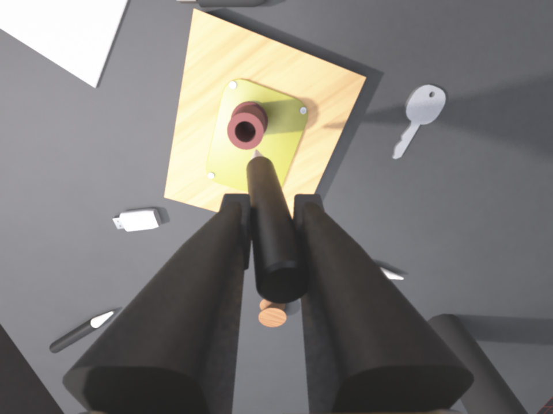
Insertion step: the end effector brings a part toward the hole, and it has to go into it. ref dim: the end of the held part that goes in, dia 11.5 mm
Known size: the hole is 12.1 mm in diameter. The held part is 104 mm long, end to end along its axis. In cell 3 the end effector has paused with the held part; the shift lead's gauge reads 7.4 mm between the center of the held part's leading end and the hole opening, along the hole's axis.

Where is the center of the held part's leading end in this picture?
(256, 151)

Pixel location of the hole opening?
(245, 131)

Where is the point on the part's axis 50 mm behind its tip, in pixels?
(264, 188)

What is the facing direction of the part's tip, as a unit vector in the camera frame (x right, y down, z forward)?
[-0.13, -0.48, 0.87]

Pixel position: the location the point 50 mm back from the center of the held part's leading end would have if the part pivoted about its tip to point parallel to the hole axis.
(249, 188)

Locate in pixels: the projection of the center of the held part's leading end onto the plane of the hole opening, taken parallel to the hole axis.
(257, 147)

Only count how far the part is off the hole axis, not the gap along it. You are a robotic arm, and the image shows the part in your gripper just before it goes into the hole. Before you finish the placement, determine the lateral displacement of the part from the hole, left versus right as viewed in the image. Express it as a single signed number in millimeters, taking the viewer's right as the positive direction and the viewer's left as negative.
+8.9 mm

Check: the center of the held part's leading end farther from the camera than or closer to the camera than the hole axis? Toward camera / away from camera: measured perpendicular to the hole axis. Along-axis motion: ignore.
farther

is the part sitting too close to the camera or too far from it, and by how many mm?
too far from the camera, 6.7 mm

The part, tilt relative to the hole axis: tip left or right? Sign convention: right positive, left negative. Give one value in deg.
-7

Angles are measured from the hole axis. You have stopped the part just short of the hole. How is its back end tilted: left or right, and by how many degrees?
Right, 7°

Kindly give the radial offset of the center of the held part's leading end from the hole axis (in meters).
0.0111 m
